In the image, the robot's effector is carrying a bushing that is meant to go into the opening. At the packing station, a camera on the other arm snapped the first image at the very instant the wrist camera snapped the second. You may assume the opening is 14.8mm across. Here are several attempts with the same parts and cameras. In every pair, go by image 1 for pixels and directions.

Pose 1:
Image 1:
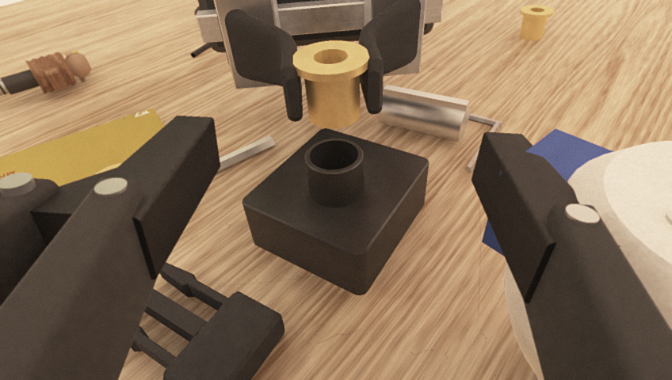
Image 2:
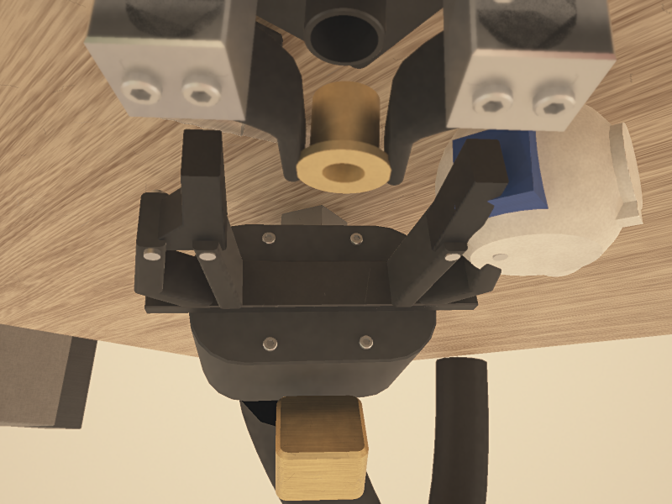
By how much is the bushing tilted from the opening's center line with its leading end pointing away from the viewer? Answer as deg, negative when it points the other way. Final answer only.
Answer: 1.0
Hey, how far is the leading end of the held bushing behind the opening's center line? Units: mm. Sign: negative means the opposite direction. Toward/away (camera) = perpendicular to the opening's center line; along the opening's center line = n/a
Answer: -1.3
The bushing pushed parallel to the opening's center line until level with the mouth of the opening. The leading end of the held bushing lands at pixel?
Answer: [337, 156]
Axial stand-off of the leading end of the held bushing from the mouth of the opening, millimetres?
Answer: 14.7 mm

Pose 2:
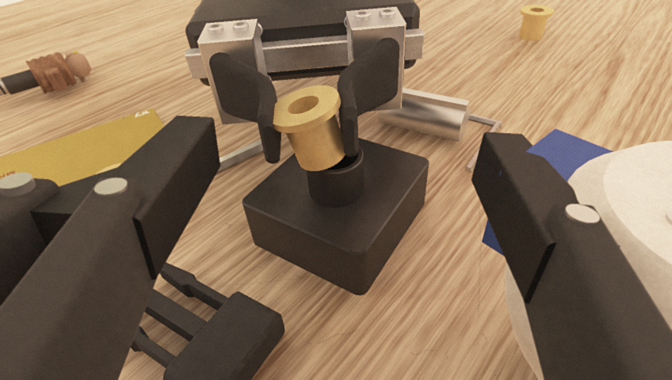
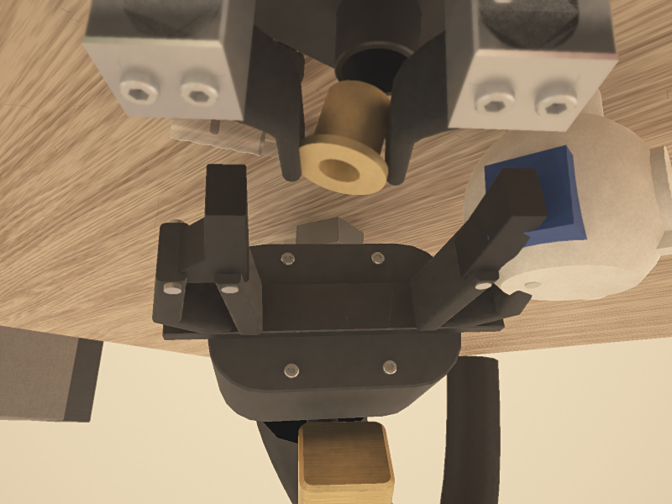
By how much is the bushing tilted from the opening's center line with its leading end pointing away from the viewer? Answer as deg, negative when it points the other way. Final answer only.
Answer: -1.7
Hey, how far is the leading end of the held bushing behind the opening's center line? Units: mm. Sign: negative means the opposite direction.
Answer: -5.1
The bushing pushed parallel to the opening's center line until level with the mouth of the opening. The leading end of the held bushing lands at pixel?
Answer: [323, 165]
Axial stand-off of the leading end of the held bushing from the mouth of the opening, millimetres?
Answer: 4.1 mm
